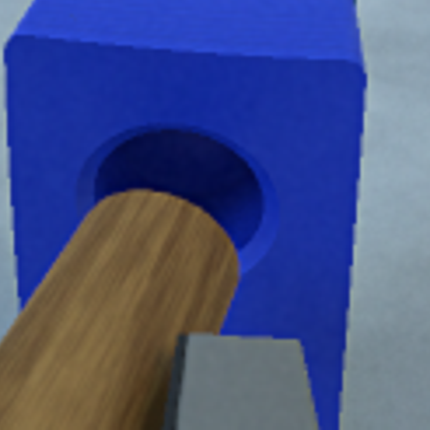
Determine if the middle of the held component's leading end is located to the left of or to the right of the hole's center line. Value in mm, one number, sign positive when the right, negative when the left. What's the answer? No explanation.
-1.0
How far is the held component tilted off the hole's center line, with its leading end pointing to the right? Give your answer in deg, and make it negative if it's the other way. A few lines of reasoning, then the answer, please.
Leading end at (158, 258)
20 mm back along its center line: (100, 369)
If it were straight, that would be at (134, 376)
The difference has a component of 35.5 px to the left
At about 11.17 px/mm, that's 35.5 / 11.17 = 3.2 mm
Its rear end leans asin(3.2 / 20) = 9° that way, so its leading end points to the right
=> 9
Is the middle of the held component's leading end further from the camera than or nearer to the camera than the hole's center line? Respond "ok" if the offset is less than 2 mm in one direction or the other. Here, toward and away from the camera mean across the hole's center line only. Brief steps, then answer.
Leading end at (158, 258), hole at (176, 209)
Gap along the axis ≈ 18.4 mm
Pushed straight in, it lands at (174, 175)
Its miss has a component of 33.6 px nearer to the camera
Scale that way ≈ 6.53 px/mm
Offset = 33.6 / 6.53 = 5.1 mm
=> nearer
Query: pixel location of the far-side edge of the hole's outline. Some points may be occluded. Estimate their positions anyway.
(164, 274)
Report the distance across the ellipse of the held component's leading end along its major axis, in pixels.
166
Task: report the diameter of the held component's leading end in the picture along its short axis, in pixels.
122
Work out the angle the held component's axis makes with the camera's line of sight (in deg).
38
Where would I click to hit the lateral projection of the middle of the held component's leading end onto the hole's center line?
(160, 295)
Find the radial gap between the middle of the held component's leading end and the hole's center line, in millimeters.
5.2
